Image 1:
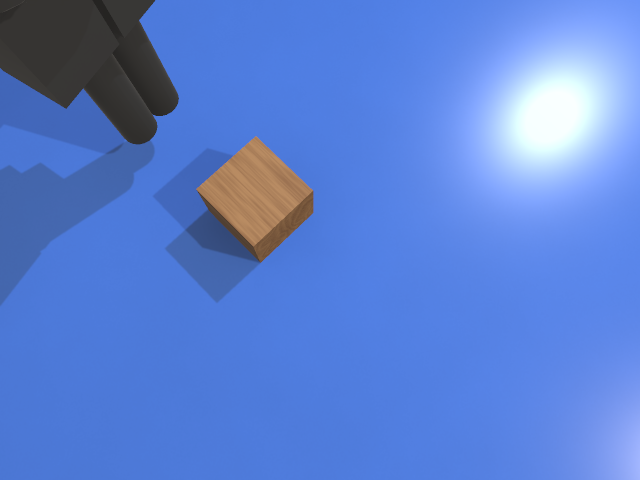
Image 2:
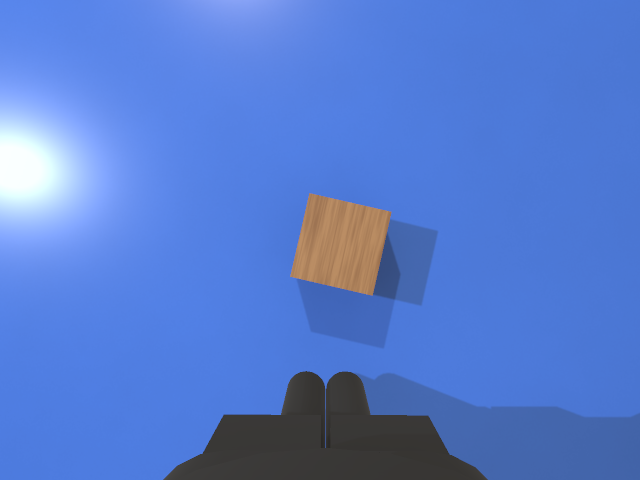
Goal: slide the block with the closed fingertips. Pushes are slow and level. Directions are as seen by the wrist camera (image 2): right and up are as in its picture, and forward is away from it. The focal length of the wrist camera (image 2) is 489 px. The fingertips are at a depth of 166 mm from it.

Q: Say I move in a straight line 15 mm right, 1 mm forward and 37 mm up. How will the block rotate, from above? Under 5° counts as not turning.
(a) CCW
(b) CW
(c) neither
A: a
